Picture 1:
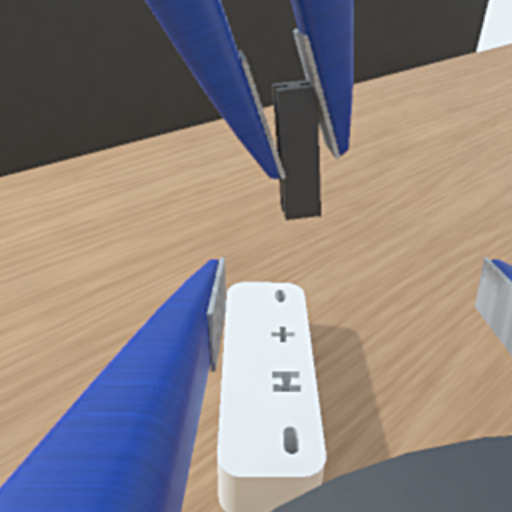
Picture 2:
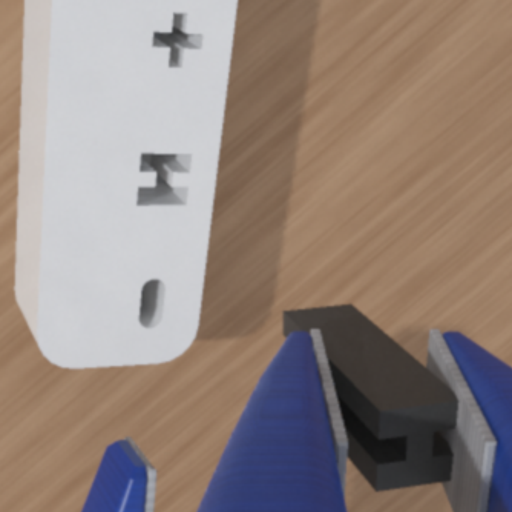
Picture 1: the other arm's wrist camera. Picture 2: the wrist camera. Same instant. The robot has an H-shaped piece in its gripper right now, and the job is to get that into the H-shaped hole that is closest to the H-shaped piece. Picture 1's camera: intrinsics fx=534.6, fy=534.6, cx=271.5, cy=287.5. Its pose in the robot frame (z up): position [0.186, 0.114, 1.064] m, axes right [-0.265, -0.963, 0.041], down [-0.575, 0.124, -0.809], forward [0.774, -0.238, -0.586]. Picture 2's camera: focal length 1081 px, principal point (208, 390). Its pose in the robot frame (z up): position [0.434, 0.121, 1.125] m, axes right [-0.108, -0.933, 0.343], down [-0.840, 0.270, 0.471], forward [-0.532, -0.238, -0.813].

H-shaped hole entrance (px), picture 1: (286, 381)
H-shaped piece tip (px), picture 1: (300, 211)
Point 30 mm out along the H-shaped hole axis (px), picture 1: (290, 329)
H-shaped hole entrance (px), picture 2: (164, 179)
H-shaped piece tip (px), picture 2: (316, 341)
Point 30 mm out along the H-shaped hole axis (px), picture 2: (208, 224)
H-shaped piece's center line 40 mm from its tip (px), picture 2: (414, 441)
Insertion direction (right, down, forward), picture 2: [-0.34, -0.47, 0.81]
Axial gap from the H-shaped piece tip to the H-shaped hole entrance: 84.0 mm
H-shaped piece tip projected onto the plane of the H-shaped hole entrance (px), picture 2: (163, 184)
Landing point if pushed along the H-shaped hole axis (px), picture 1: (286, 383)
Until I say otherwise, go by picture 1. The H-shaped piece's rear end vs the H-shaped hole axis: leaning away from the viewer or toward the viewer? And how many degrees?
Away, 5.2 degrees
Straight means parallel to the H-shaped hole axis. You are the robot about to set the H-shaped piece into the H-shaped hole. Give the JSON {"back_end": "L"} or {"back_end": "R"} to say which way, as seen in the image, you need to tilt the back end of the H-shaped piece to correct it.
{"back_end": "R"}
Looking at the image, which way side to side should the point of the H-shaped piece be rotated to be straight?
Left
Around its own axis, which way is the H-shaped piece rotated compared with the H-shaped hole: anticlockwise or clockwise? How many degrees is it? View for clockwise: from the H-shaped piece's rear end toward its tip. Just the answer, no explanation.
Anticlockwise, 6.1 degrees
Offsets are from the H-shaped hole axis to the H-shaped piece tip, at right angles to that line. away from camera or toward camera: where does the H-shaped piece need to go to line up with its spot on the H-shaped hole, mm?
away from camera, 1.1 mm
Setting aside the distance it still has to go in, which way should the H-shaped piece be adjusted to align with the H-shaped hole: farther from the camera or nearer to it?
Farther
